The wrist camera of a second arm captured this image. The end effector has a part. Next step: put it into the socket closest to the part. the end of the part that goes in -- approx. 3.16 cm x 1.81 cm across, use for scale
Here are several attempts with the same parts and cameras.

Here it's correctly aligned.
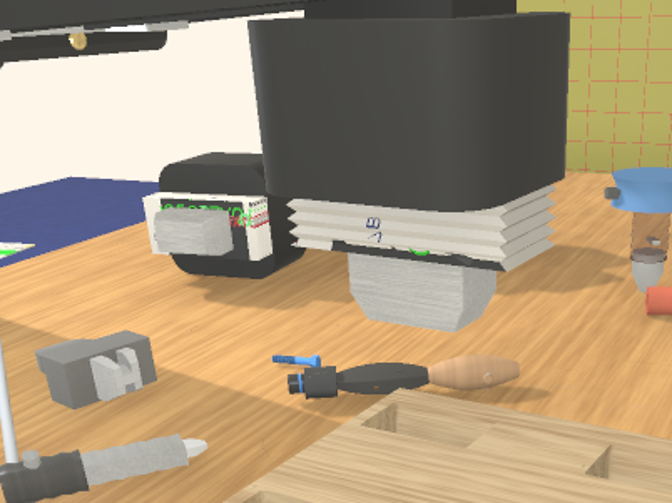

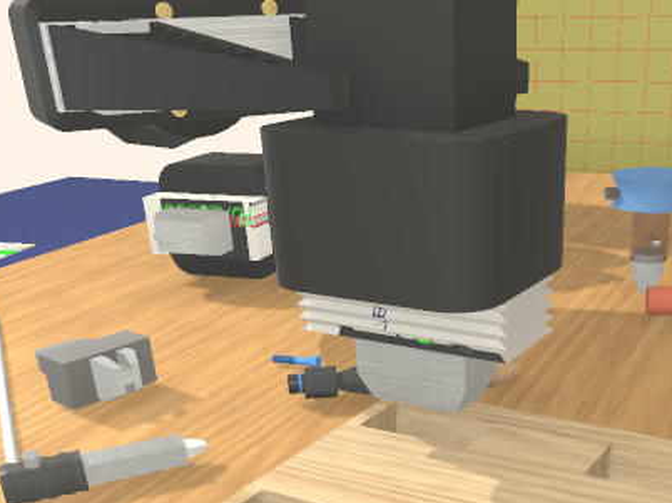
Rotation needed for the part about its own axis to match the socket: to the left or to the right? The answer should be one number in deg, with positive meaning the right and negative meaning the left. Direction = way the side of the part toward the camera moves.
0
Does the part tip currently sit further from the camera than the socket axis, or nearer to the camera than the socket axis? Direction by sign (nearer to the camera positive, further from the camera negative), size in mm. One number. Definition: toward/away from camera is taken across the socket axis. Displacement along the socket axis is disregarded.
0.0
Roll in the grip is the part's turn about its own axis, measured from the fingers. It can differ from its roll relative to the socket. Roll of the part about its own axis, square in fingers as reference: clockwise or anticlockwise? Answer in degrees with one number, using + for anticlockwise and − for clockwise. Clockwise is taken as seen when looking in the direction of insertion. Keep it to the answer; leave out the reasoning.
29
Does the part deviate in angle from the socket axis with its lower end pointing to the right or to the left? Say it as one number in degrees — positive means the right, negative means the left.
0
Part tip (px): (427, 395)

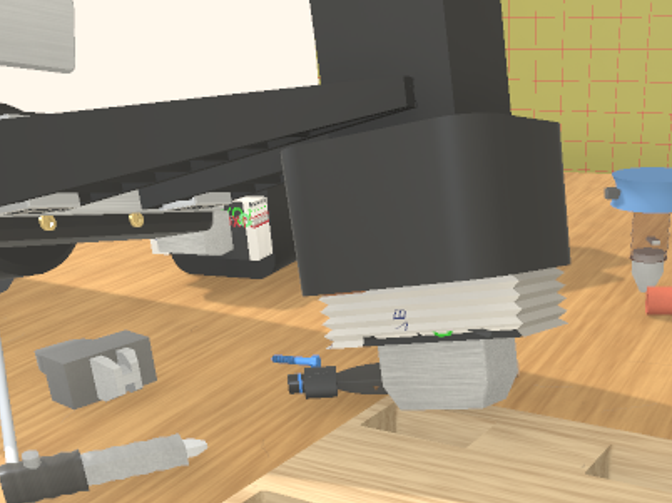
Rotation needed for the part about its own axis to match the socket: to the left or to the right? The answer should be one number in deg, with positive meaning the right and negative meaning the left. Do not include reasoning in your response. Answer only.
0
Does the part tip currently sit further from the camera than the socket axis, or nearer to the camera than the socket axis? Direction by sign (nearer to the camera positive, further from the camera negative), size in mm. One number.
-3.2
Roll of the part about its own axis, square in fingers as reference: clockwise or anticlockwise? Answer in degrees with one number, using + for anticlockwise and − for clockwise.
0
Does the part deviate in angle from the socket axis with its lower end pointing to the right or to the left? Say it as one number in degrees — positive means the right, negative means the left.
5
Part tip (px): (453, 404)

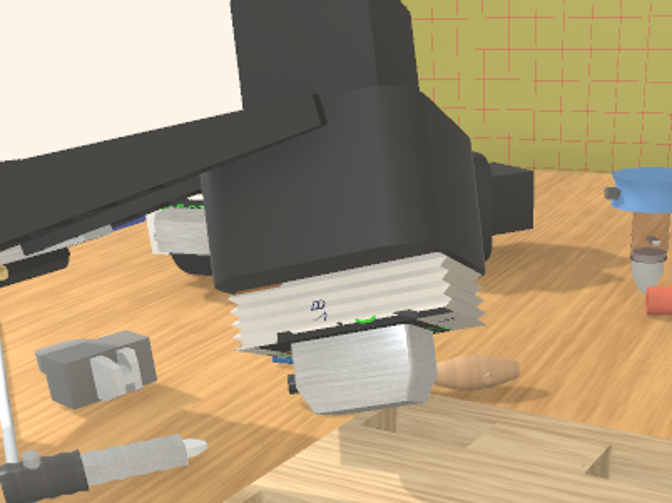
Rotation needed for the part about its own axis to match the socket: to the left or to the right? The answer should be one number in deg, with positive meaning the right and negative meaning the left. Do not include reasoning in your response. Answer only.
-11
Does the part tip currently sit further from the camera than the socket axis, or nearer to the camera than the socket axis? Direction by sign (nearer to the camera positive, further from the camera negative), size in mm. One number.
6.5
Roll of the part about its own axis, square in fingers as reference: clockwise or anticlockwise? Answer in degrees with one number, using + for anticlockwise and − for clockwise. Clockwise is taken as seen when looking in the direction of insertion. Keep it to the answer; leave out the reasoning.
-3
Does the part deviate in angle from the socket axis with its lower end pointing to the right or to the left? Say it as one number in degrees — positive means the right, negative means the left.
4
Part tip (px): (371, 408)

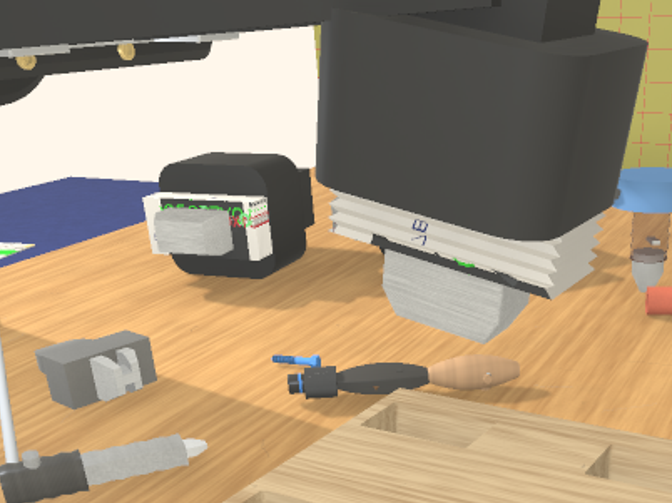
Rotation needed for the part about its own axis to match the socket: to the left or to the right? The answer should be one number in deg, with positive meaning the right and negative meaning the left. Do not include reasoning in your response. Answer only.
-1
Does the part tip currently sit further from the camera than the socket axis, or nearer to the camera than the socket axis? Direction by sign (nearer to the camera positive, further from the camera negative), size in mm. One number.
2.1
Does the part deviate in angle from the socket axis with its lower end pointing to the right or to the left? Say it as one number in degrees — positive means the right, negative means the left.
-8
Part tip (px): (452, 320)

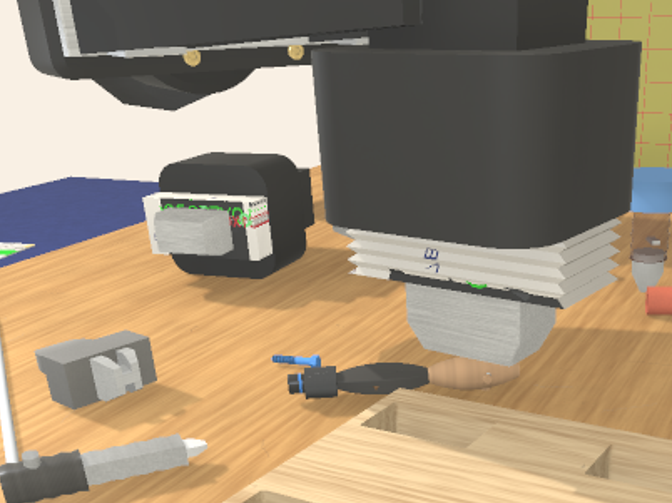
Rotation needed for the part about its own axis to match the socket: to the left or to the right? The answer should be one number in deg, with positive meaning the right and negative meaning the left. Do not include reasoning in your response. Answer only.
5
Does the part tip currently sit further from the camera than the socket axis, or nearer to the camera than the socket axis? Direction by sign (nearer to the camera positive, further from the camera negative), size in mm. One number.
8.2
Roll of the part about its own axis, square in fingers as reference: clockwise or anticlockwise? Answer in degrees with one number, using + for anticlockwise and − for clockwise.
22
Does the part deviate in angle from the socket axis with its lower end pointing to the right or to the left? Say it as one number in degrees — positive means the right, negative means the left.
0
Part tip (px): (481, 348)

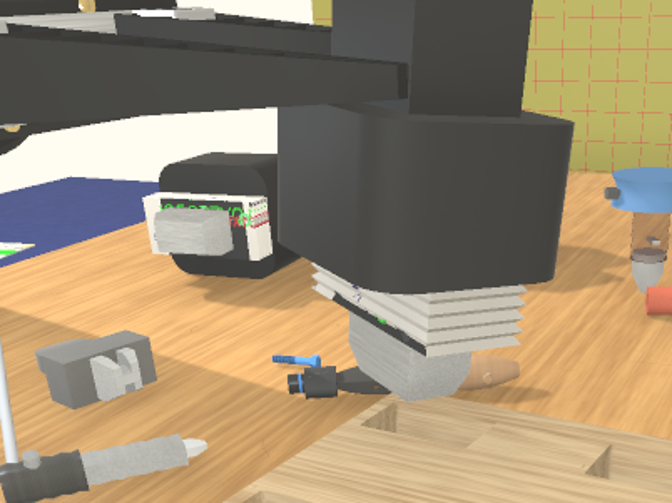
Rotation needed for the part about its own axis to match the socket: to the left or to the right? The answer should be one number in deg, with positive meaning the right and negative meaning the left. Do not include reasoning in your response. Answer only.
28
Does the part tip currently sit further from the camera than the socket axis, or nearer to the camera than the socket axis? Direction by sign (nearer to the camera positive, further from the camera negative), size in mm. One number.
-2.5
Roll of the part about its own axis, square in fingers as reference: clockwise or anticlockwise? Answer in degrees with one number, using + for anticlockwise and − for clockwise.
-28
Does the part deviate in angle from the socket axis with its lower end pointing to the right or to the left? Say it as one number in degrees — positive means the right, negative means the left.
-6
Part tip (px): (405, 381)
